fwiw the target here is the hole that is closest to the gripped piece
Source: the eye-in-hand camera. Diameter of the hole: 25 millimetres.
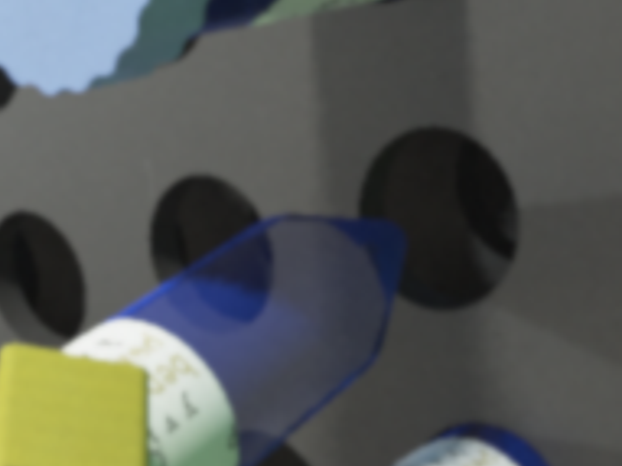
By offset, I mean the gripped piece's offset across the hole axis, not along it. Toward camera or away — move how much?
7.2 mm toward the camera.
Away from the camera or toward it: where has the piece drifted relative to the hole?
Away from it
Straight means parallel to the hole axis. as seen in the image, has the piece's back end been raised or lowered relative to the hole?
it's been lowered.
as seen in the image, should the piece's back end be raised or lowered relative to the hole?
it should be raised.
